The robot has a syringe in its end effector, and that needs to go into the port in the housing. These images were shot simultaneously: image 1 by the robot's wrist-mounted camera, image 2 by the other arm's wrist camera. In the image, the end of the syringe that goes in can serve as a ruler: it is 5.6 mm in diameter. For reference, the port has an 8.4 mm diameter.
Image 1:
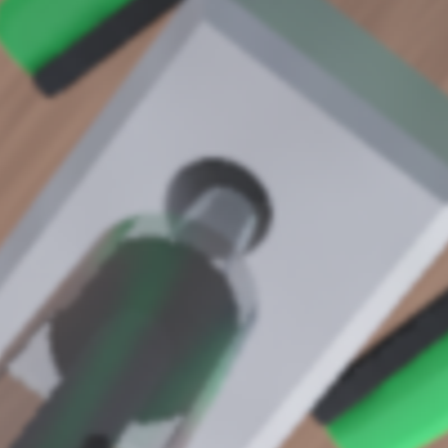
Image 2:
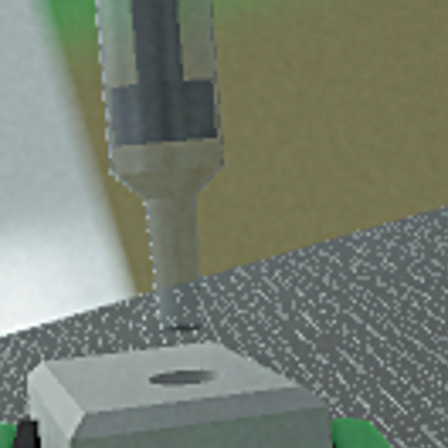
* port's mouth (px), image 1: [218, 209]
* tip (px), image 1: [224, 216]
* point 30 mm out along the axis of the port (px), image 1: [109, 356]
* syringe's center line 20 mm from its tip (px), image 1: [158, 312]
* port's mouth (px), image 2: [185, 377]
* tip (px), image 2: [181, 328]
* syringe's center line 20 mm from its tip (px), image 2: [165, 144]
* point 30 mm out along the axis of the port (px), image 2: [163, 106]
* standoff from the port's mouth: 6 mm
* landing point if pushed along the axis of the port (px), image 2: [185, 381]
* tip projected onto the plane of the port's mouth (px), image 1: [242, 192]
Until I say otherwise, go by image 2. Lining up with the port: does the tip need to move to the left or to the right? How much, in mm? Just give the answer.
0 mm
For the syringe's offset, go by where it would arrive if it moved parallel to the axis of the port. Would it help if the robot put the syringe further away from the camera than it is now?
Yes
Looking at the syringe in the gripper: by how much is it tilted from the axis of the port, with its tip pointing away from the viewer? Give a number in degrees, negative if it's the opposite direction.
1
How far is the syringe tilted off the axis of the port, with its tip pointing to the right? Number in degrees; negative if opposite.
0
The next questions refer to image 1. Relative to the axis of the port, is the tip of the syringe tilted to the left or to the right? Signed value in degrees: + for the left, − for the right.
1
